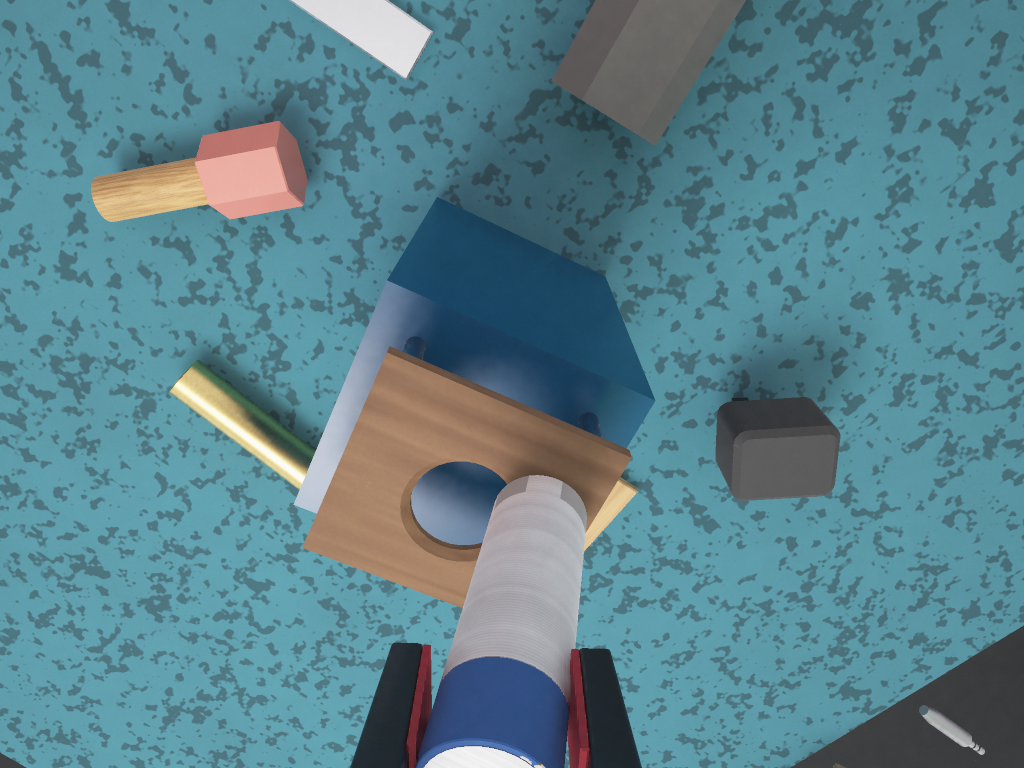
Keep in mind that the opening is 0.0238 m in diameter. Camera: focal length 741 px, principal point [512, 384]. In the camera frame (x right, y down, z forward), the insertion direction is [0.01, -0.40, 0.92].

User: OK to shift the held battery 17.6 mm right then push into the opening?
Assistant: No. That move goes the wrong way. Tilt the held battery's rear end 8° right, pivoting on its tip. Shift the held battery 17.6 mm left. Then slide it straight in.
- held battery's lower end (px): [539, 515]
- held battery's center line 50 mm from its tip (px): [506, 685]
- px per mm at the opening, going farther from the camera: 3.8
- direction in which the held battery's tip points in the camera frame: [0.14, -0.39, 0.91]
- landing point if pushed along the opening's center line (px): [539, 511]
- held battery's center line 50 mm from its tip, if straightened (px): [548, 688]
